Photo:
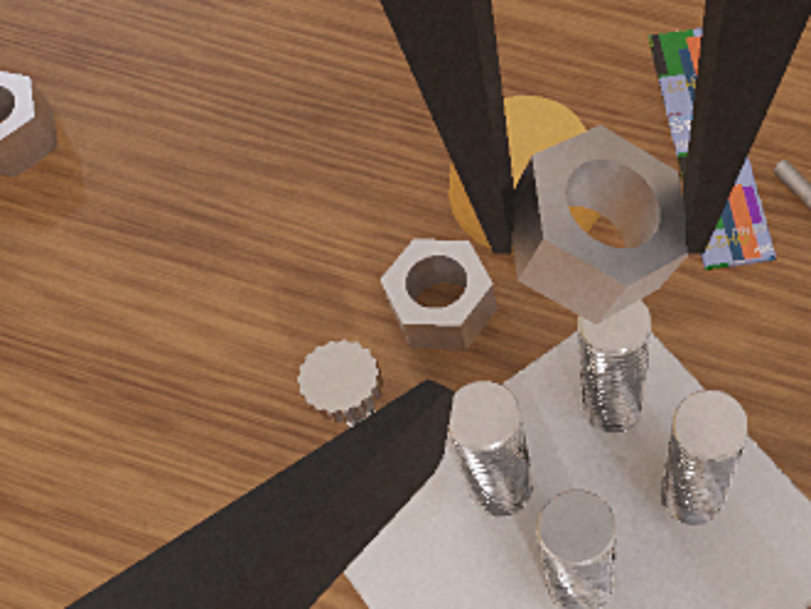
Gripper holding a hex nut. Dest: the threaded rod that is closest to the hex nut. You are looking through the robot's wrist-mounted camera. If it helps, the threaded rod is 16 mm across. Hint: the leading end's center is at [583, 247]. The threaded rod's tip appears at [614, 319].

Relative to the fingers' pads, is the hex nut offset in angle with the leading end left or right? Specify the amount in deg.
left, 22°
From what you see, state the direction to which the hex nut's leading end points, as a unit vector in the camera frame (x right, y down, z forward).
[-0.37, 0.33, 0.87]
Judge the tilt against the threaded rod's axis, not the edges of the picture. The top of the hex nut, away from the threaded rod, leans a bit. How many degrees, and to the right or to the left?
22° to the right
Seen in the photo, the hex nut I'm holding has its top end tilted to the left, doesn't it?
No
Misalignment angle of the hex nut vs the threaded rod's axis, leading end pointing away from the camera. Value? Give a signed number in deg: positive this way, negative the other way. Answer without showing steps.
1
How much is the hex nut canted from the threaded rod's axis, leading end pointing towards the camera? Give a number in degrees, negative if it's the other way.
-1
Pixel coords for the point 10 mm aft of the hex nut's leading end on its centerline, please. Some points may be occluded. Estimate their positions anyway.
[605, 215]
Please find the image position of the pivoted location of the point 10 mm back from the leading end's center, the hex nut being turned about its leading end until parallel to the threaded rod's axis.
[582, 211]
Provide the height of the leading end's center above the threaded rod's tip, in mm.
40.0 mm
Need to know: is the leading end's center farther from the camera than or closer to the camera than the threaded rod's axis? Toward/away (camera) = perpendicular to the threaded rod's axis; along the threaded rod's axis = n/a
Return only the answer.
closer
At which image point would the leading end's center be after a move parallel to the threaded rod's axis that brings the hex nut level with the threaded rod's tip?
[586, 356]
